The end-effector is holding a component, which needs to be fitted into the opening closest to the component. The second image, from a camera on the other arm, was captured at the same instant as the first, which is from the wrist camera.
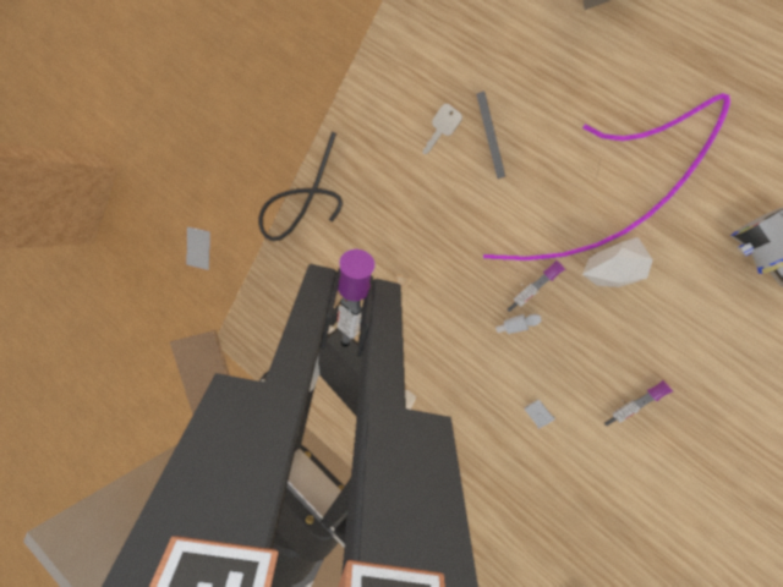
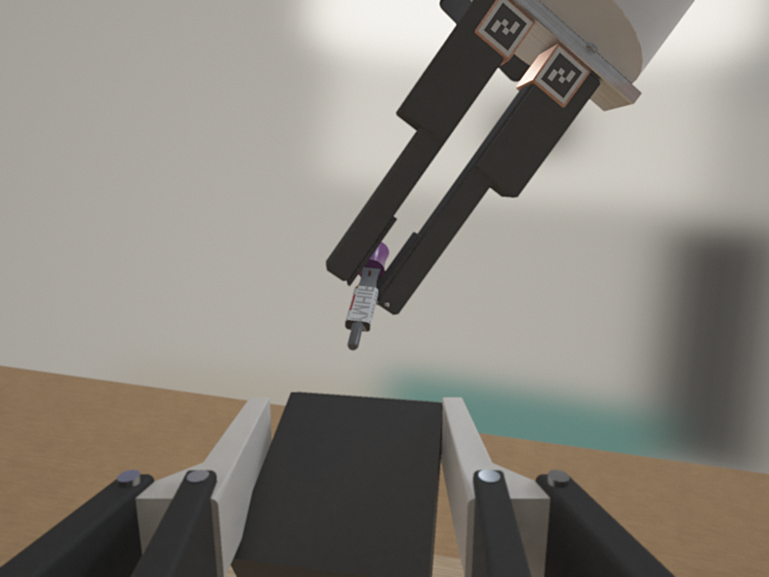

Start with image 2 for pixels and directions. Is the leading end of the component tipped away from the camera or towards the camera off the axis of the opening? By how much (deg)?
Towards, 1 degree
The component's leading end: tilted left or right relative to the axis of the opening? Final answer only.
Right
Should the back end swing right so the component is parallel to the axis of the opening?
Yes
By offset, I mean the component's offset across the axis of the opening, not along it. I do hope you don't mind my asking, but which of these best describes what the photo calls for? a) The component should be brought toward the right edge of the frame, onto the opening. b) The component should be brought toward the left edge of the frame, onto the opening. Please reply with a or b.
b
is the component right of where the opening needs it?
yes
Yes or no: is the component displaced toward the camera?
Yes
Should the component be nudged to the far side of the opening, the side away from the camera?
Yes
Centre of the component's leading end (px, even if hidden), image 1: [346, 339]
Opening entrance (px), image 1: [345, 343]
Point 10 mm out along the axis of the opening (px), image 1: [346, 335]
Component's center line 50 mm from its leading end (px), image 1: [354, 282]
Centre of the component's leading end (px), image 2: [352, 347]
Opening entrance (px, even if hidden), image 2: [326, 405]
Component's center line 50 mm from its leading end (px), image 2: [372, 267]
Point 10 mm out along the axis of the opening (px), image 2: [333, 383]
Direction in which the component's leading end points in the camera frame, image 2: [-0.12, 0.60, -0.79]
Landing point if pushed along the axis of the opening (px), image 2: [338, 394]
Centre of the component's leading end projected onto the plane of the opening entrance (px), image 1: [342, 356]
